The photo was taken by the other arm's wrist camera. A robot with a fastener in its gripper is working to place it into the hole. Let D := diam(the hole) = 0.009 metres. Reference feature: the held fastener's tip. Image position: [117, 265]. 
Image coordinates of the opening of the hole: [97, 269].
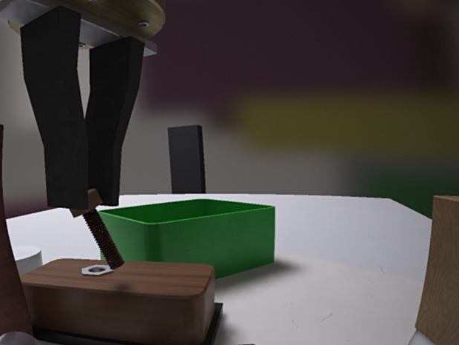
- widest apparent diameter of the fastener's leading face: 16 px
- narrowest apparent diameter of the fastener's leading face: 5 px
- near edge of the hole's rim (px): [97, 271]
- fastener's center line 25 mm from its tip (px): [93, 219]
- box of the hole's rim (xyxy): [89, 267, 105, 272]
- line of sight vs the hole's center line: 73°
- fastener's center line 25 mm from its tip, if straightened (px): [113, 213]
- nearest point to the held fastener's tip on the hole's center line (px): [95, 256]
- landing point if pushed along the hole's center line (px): [118, 280]
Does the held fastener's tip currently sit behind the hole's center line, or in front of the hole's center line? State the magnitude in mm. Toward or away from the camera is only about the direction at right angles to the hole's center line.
in front, 22.3 mm
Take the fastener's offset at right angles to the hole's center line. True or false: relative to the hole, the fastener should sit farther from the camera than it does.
True
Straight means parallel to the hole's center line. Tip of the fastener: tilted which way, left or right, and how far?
23° to the right
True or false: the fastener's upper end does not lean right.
true
